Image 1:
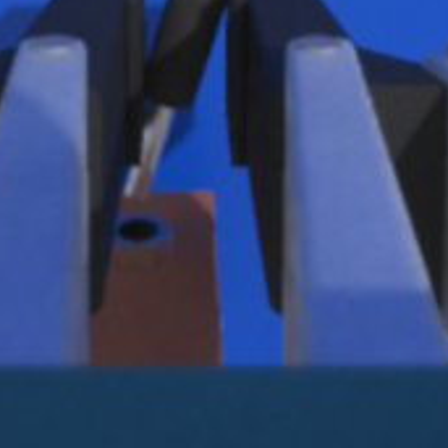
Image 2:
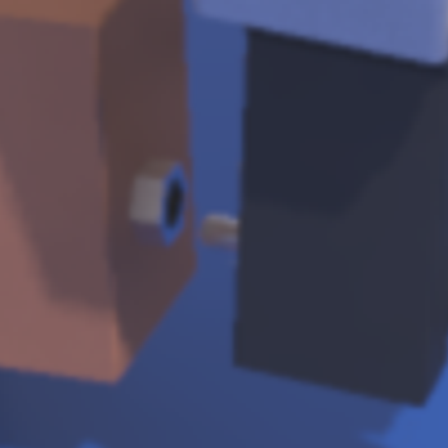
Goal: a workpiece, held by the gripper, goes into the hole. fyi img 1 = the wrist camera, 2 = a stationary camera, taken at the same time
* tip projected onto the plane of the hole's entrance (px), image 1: (135, 218)
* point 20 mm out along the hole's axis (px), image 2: (328, 224)
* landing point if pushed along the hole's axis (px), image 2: (176, 226)
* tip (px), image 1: (134, 195)
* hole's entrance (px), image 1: (138, 230)
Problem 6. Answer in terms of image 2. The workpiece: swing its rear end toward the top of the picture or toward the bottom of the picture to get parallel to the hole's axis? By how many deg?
up, 5 degrees
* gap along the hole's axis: 0.39 cm
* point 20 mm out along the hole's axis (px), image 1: (136, 107)
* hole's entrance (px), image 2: (173, 203)
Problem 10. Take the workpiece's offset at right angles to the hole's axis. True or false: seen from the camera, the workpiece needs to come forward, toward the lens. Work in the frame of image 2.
True
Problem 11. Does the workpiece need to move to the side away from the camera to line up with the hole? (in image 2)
No
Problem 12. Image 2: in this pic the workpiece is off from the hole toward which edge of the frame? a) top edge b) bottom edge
b
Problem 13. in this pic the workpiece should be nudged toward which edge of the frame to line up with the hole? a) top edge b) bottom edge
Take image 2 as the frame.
a
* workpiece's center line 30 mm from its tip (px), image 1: (189, 22)
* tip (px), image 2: (206, 230)
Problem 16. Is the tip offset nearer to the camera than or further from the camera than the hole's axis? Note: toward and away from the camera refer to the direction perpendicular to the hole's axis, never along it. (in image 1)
further
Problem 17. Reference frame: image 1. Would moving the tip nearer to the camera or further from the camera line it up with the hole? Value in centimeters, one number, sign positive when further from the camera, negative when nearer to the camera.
-0.34
